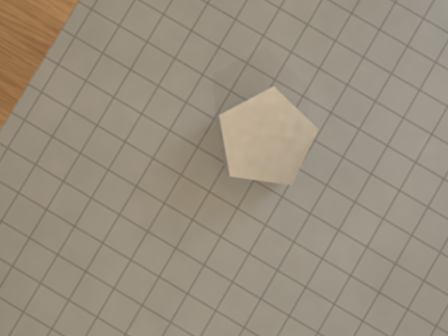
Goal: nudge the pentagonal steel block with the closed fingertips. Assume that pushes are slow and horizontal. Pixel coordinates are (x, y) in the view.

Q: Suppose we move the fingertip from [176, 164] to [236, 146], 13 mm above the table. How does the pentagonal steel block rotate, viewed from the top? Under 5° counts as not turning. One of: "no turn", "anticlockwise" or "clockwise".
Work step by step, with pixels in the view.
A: In the view, it goes mostly right.
The center of mass is at [262, 139].
The push's line passes through the center of mass.
Pushing right, through the center of mass, slides it with almost no turn.
Answer: no turn
